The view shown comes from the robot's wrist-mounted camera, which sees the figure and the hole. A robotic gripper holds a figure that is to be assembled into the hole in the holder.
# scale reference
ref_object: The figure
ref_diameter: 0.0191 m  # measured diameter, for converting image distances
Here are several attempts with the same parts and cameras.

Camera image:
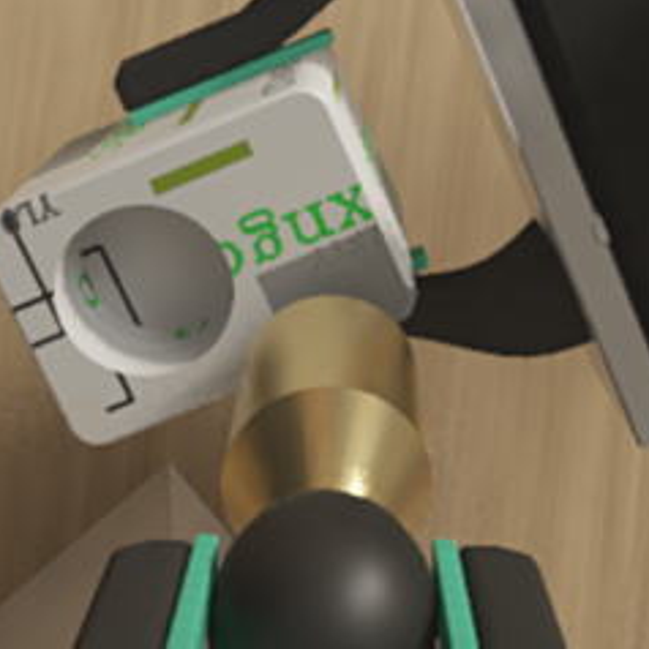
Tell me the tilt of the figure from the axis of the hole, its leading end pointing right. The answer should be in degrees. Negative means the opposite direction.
0.0
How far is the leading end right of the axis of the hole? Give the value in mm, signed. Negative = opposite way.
+22.1
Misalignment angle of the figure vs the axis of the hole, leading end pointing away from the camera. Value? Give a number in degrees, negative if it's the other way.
0.0
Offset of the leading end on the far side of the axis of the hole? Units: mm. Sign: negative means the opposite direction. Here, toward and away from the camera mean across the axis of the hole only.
+3.7

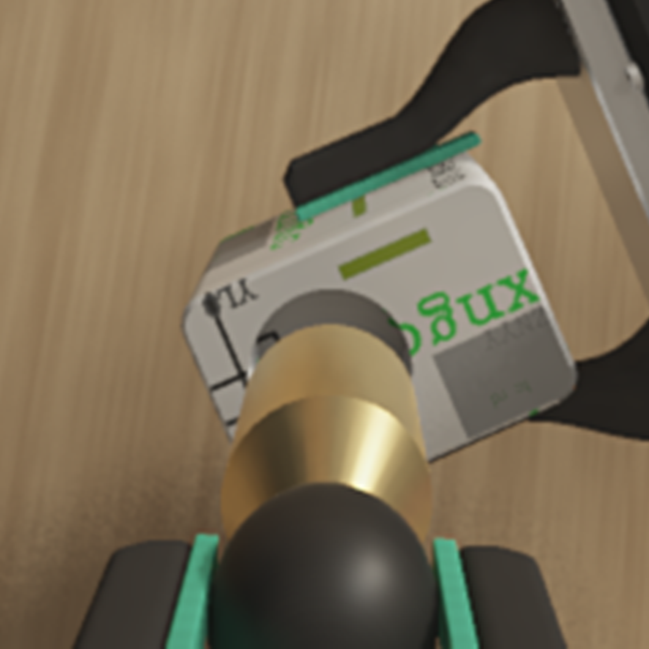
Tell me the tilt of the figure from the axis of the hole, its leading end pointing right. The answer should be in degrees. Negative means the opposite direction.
0.0
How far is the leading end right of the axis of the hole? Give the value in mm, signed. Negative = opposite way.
0.0
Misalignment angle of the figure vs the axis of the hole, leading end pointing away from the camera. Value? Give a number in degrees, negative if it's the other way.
0.0
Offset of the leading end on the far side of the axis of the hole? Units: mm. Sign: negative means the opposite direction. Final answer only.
0.0

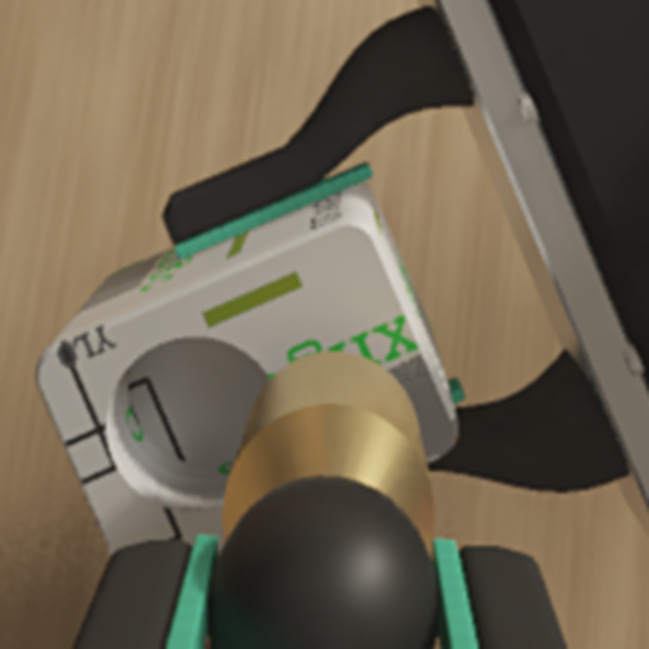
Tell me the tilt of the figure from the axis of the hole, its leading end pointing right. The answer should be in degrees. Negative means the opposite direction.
+1.7
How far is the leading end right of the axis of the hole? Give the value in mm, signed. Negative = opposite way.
+15.5
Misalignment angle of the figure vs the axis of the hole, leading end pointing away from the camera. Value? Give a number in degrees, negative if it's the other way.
+6.1
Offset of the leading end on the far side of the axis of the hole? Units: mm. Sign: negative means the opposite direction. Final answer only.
-2.9

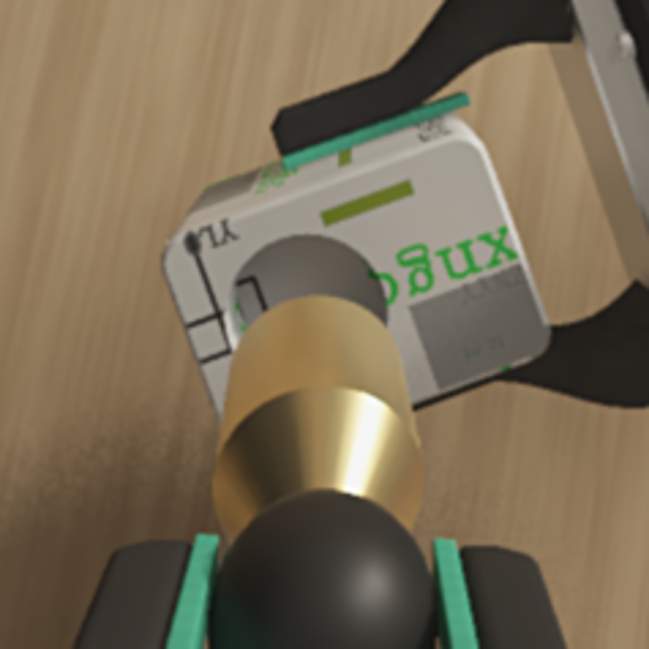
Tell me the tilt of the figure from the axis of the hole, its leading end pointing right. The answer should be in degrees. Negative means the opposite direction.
-3.1
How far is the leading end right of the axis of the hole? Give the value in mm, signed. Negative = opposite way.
+1.7
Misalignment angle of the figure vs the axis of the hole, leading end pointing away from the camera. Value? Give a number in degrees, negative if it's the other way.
-6.1
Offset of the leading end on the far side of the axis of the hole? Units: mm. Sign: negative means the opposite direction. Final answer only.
+2.4

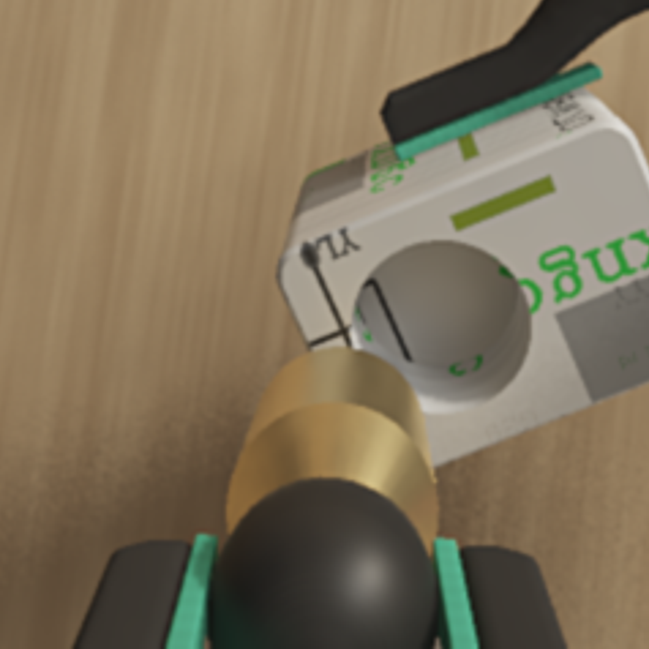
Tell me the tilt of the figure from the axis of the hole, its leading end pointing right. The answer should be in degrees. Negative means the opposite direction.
-1.0
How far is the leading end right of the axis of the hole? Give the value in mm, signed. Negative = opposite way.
-11.3
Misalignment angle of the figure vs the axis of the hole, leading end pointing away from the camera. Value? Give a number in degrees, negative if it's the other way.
+11.1
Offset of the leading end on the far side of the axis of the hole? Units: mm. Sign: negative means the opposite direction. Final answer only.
+11.4

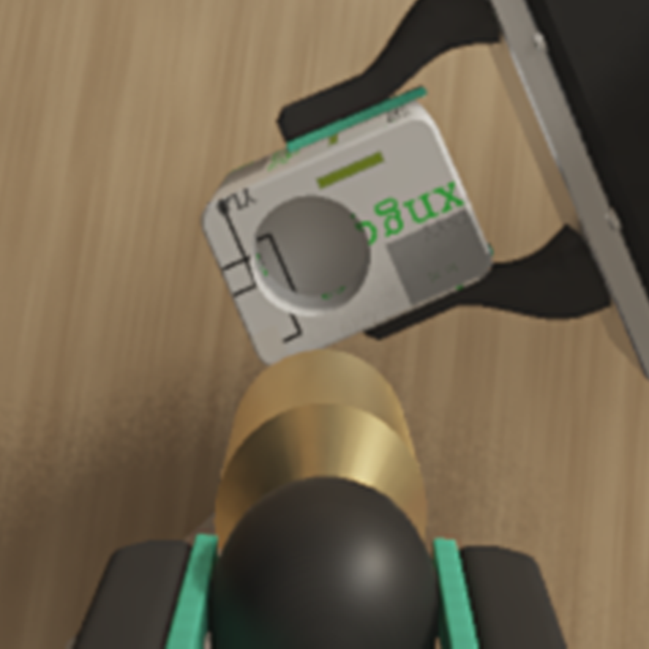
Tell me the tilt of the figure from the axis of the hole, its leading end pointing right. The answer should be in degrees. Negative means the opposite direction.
-1.4
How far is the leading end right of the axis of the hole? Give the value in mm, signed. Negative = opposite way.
+3.2
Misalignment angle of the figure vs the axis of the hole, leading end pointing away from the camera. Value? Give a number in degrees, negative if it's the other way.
+5.9
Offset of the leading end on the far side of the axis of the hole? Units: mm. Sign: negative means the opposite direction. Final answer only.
+5.4

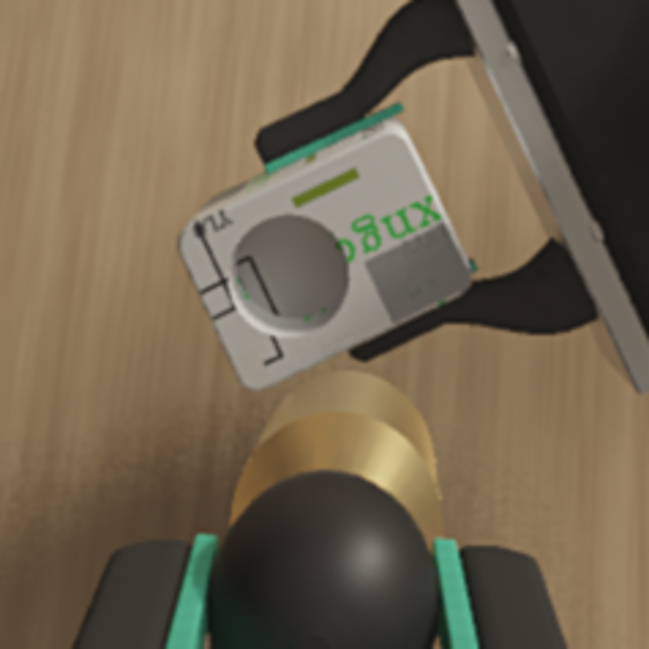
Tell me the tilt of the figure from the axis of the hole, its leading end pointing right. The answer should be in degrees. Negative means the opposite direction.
+3.5
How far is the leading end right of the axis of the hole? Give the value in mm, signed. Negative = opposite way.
+10.7
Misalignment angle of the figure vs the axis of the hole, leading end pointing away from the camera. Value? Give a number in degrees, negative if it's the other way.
+7.9
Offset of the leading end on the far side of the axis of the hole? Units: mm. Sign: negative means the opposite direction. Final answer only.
+5.9

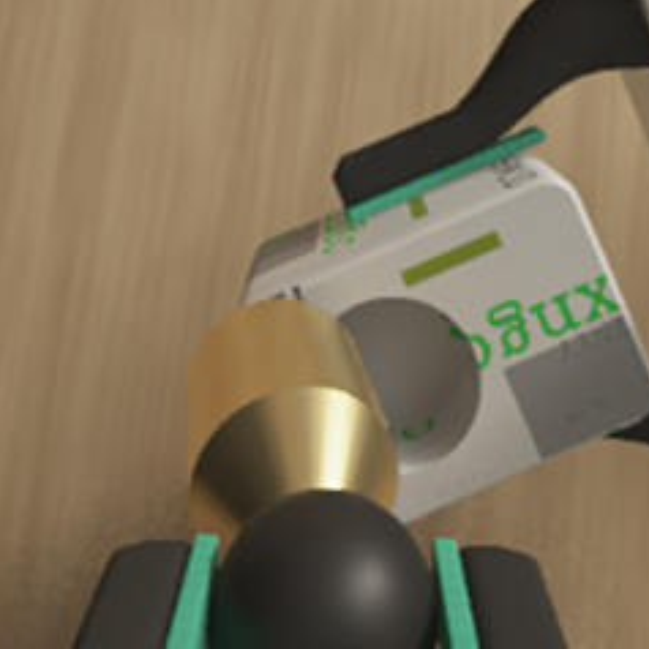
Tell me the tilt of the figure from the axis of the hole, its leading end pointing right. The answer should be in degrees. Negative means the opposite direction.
-10.3
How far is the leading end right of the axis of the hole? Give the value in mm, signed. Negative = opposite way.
-13.1
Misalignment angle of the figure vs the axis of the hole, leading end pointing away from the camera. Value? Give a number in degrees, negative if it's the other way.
-6.8
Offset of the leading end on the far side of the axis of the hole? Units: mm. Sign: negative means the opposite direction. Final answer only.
-1.3
